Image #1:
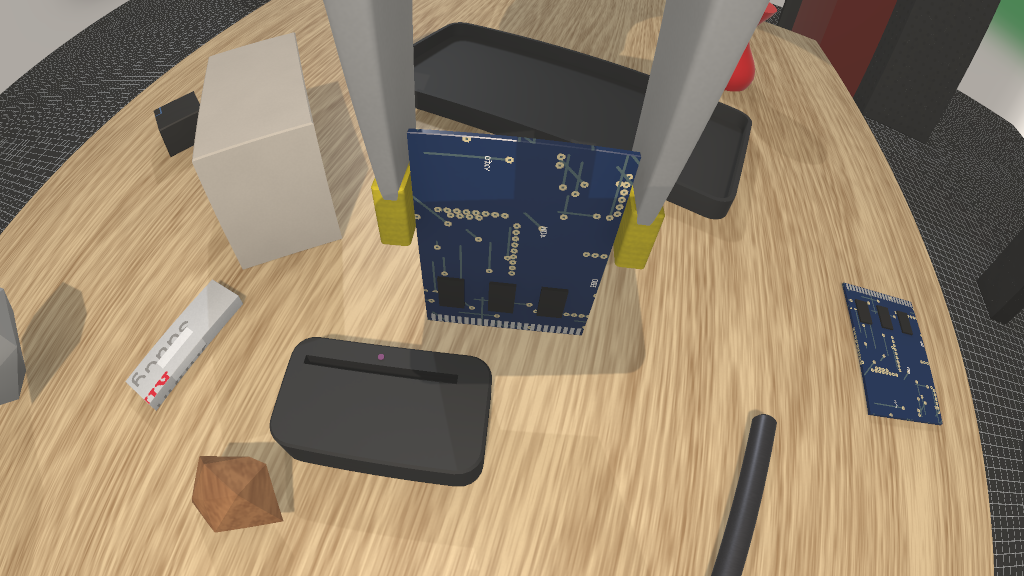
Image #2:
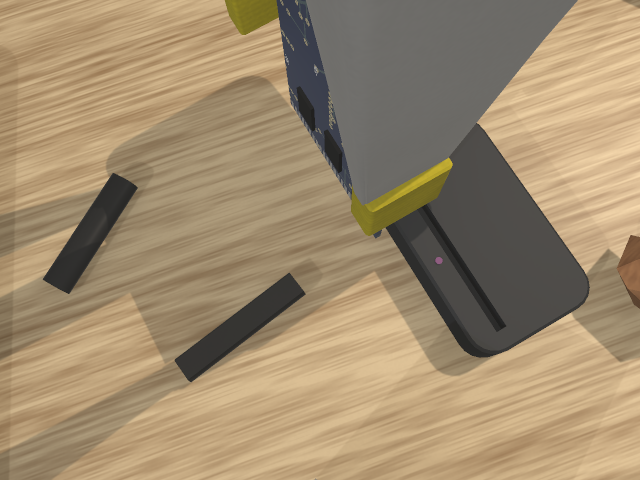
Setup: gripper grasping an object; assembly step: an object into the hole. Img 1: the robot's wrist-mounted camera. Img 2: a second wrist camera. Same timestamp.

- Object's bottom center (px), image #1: (504, 326)
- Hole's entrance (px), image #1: (378, 369)
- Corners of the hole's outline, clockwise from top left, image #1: (306, 354), (458, 374), (456, 384), (303, 363)
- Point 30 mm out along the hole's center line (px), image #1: (359, 313)
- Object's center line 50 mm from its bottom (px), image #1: (517, 206)
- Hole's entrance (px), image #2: (452, 253)
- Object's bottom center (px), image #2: (334, 167)
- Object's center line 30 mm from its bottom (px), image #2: (334, 120)
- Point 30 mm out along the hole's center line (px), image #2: (474, 223)
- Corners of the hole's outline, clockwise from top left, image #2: (401, 184), (410, 179), (506, 326), (496, 332)
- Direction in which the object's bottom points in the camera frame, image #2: [0.03, 0.27, 0.96]
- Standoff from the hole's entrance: 5.9 mm
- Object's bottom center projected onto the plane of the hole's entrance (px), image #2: (334, 175)
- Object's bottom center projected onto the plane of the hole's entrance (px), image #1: (503, 336)

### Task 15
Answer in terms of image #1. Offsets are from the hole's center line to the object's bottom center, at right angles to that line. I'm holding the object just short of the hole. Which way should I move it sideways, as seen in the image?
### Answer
Left.

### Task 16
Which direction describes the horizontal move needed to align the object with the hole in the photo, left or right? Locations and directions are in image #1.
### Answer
Left

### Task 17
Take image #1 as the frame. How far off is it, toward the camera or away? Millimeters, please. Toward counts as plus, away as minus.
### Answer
-7.1 mm

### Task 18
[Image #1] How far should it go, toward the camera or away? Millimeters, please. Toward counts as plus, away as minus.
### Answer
+7.1 mm

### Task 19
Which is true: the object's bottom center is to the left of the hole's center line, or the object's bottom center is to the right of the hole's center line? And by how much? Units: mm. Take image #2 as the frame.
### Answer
Left, 38.2 mm

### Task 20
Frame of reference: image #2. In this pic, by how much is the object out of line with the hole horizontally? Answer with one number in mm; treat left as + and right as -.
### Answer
+38.2 mm

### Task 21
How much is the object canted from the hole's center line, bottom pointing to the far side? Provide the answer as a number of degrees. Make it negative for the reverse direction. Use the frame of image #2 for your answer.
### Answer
-1
